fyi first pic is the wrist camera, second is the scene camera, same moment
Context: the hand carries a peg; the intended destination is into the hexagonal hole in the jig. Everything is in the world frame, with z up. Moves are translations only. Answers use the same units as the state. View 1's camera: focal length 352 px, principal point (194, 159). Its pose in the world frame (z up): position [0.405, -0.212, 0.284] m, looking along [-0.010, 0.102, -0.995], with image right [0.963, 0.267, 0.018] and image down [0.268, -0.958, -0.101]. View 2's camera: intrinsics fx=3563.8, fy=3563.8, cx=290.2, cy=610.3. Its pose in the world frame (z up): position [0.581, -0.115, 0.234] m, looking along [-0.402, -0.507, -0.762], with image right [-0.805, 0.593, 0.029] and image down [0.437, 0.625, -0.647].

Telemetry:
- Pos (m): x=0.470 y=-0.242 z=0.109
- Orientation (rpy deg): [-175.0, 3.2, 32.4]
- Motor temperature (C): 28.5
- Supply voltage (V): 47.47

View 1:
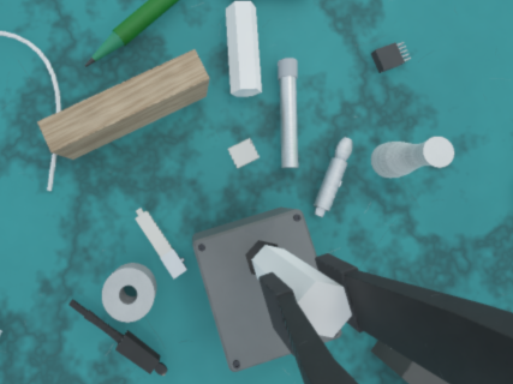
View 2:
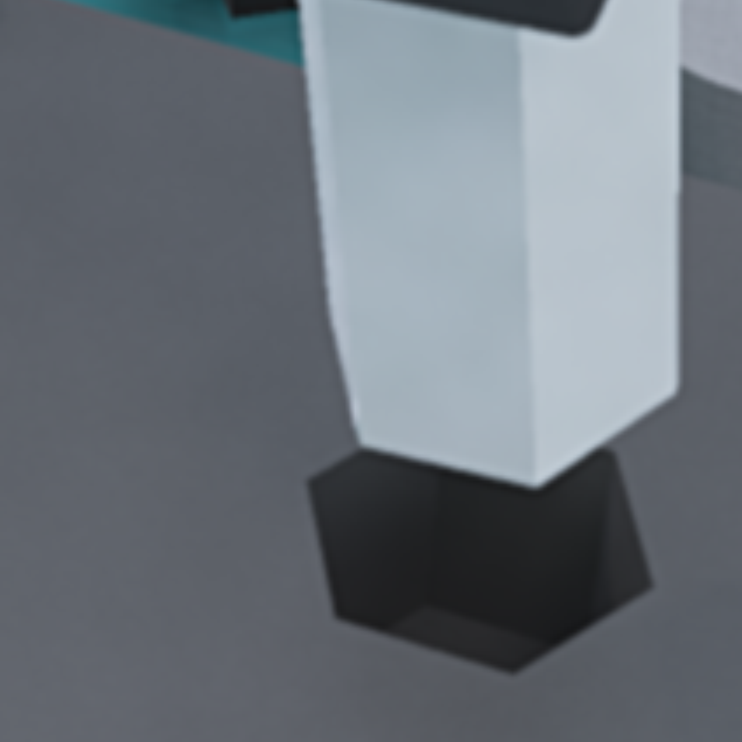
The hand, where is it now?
x=0.470 y=-0.242 z=0.109
